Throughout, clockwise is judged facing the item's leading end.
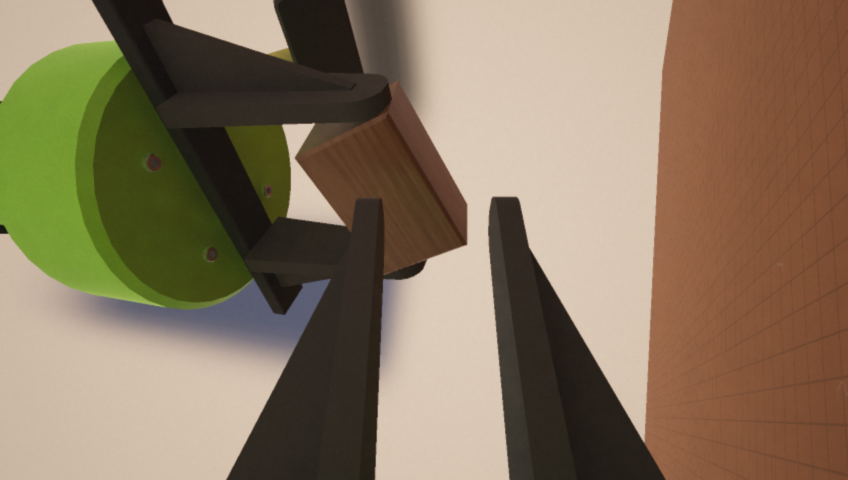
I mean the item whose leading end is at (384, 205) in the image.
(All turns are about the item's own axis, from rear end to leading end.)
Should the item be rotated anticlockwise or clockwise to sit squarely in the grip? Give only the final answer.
clockwise

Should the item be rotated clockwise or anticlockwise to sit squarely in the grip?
clockwise
